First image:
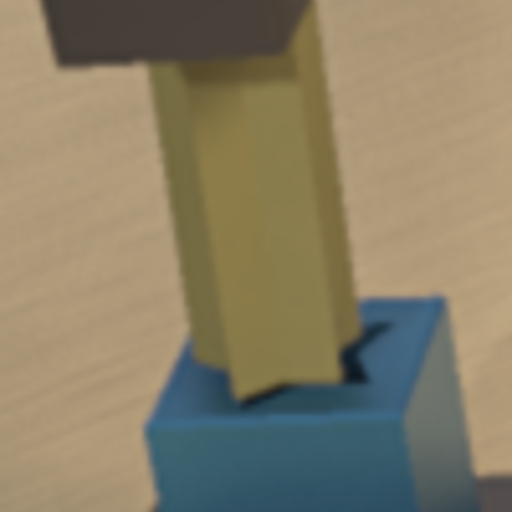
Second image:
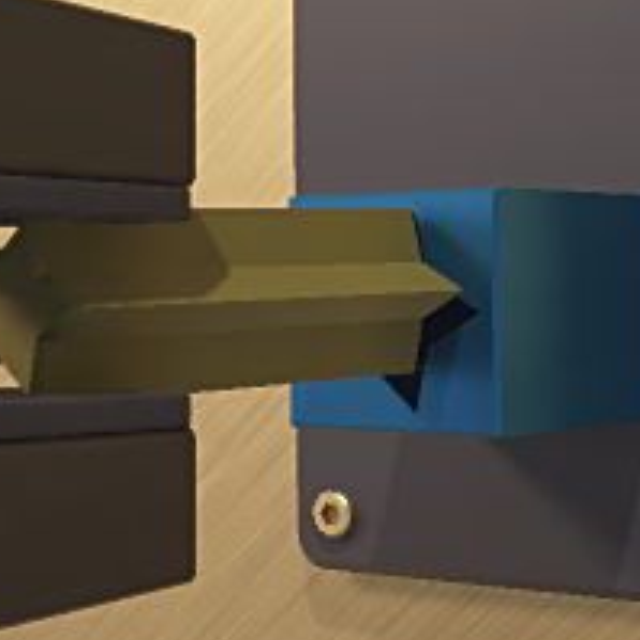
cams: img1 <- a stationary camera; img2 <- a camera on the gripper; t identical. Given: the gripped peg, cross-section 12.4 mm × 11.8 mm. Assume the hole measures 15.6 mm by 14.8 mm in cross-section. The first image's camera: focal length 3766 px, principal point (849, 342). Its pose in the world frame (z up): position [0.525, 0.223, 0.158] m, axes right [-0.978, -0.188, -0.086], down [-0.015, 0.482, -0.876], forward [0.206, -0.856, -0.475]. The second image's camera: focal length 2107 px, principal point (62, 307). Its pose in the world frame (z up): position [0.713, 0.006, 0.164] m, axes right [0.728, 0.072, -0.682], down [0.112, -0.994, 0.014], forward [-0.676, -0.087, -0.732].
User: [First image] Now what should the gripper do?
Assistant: Move the gripped peg 1.2 mm right and 1.4 mm farther from the camera. Then guide it straight in.
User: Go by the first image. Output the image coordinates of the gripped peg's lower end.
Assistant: (282, 364)
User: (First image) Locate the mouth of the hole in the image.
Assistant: (297, 356)
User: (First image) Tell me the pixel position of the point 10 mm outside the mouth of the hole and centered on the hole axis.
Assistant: (276, 236)
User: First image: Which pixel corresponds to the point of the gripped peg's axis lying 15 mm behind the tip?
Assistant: (254, 179)
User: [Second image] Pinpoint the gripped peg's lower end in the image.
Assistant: (393, 290)
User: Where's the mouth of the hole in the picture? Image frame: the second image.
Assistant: (387, 312)
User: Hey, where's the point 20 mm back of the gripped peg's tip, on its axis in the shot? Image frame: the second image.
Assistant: (224, 298)
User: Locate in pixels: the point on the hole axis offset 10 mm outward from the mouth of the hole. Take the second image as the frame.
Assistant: (309, 314)
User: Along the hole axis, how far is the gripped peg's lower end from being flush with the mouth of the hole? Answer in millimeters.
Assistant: 0.3 mm
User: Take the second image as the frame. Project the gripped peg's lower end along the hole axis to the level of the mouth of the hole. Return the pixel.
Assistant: (396, 290)
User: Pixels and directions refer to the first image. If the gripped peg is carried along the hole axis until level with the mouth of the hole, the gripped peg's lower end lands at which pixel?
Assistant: (282, 367)
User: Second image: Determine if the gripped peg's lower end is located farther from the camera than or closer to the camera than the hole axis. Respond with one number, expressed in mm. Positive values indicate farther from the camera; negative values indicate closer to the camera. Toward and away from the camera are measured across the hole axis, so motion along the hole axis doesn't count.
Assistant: -0.8
